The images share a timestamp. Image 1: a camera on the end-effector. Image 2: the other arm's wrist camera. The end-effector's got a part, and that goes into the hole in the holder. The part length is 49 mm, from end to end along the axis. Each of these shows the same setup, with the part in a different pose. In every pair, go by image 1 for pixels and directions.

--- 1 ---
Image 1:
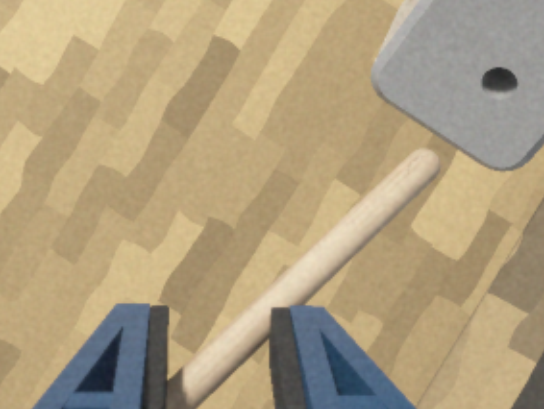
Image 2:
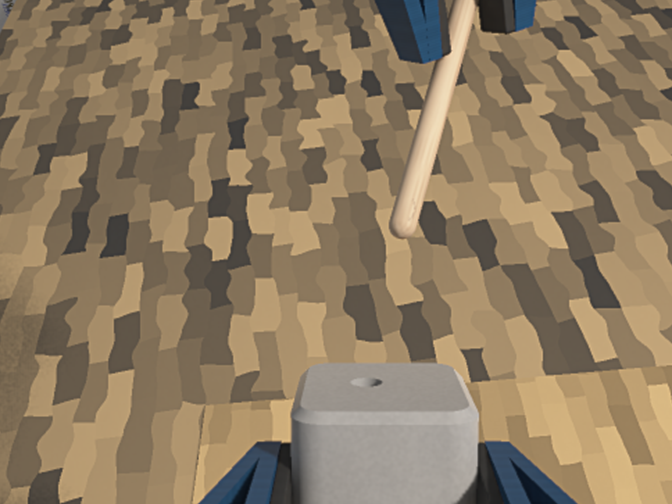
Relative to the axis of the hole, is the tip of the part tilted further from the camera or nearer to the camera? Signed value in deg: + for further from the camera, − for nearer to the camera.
-20.2
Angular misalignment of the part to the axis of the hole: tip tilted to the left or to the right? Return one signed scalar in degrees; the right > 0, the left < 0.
24.7
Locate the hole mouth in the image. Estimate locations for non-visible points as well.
(499, 83)
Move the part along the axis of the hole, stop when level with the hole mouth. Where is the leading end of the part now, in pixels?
(455, 81)
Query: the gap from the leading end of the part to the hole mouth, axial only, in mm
22

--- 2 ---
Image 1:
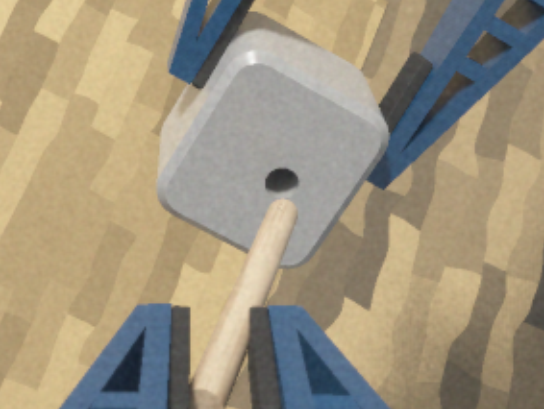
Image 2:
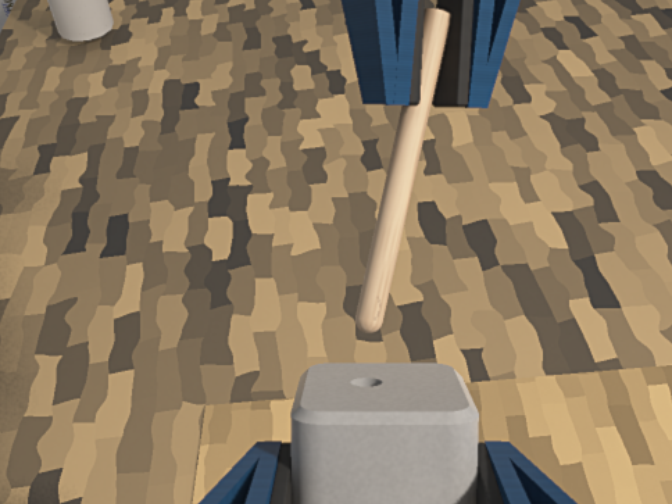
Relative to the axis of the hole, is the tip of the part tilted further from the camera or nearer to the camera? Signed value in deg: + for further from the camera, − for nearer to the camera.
3.3
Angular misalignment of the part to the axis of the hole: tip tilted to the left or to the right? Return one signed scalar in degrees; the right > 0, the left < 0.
13.6
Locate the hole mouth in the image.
(281, 183)
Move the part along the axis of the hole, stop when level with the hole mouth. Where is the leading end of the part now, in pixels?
(281, 185)
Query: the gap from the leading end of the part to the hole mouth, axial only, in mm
8

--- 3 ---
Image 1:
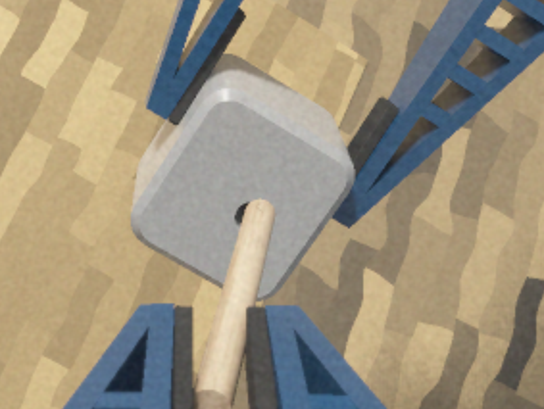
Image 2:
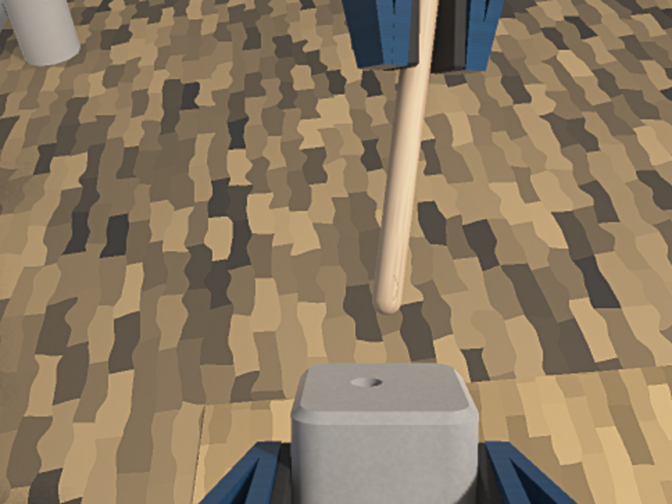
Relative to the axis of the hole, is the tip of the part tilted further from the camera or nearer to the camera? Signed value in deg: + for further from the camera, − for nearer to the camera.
-0.8
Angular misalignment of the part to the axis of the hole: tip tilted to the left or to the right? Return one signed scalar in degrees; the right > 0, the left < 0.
9.5
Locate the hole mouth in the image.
(251, 217)
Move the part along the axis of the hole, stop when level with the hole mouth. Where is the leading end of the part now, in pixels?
(257, 178)
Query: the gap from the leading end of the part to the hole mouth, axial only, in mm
12

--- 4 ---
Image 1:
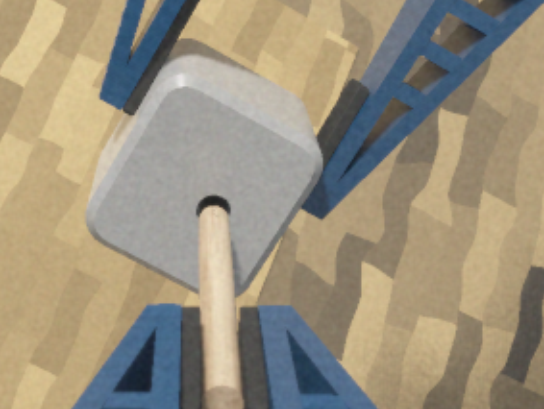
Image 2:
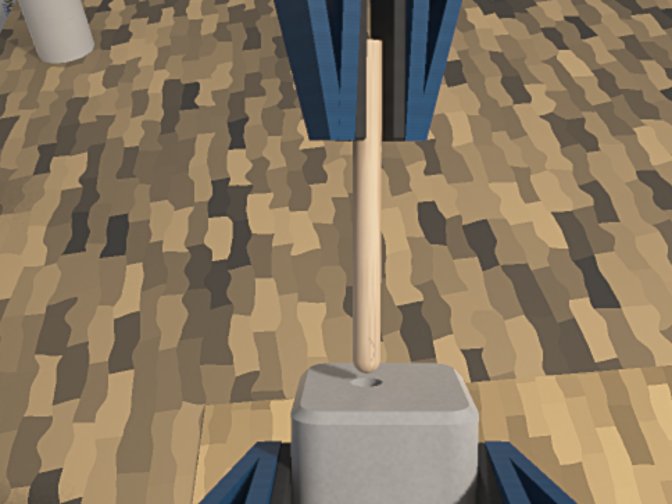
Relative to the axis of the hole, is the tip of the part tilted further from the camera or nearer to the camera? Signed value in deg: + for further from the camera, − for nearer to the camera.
0.0
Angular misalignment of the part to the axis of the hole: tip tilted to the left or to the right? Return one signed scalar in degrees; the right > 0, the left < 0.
0.0
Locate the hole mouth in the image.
(213, 211)
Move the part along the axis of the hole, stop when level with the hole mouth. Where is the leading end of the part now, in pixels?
(213, 211)
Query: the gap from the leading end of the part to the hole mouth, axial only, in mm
2
